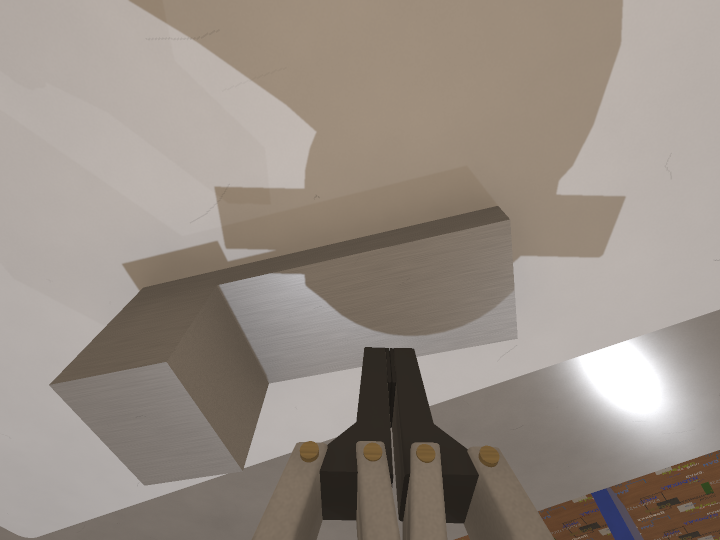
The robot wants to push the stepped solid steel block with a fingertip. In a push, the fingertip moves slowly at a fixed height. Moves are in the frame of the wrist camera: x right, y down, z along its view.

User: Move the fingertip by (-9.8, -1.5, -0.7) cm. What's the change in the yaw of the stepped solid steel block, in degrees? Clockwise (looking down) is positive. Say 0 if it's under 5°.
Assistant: -15

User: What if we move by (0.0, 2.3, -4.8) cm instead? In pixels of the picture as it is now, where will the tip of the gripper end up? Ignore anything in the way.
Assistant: (403, 536)

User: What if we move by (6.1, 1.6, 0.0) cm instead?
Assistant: (561, 416)

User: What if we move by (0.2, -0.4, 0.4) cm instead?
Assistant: (390, 357)

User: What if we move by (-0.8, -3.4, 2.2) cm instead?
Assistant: (364, 273)

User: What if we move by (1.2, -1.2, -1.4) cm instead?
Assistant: (430, 343)

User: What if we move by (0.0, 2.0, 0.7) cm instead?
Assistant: (386, 421)

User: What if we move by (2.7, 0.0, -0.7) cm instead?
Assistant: (471, 377)
